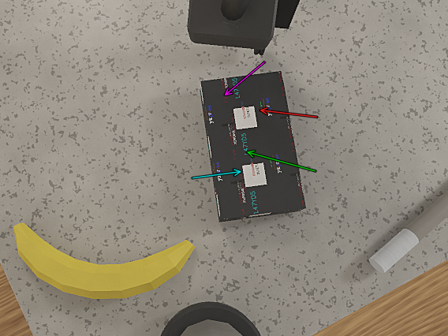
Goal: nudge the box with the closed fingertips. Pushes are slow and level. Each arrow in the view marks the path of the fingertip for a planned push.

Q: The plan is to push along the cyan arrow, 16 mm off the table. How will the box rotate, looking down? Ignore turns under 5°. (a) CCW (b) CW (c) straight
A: a
